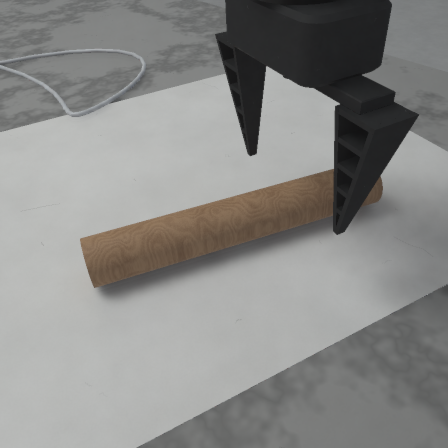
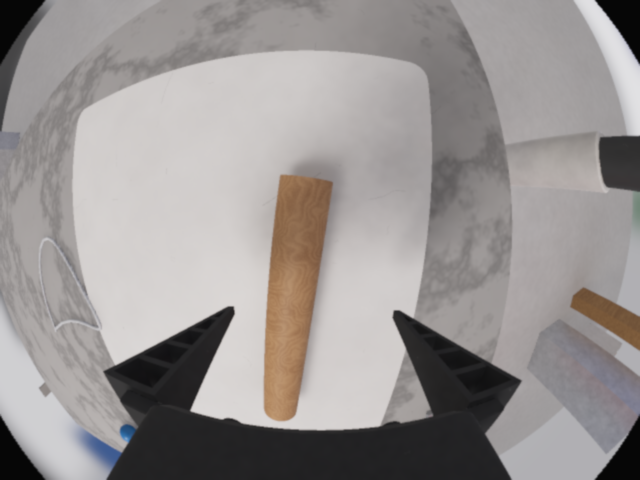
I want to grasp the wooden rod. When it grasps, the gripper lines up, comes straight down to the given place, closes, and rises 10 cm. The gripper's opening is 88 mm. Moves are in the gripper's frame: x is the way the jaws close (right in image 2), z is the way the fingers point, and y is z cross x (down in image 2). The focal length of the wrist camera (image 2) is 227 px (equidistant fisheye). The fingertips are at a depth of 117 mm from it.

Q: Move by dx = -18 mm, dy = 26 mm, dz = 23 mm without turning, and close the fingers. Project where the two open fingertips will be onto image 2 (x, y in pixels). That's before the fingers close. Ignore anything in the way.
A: [226, 323] and [351, 330]

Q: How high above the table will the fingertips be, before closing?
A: 18 mm

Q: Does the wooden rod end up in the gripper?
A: Yes.

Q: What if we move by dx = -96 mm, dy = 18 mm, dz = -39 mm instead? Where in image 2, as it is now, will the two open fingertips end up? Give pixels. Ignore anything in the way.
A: [91, 338] and [201, 378]

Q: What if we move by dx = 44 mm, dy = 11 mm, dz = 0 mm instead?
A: [313, 331] and [452, 323]
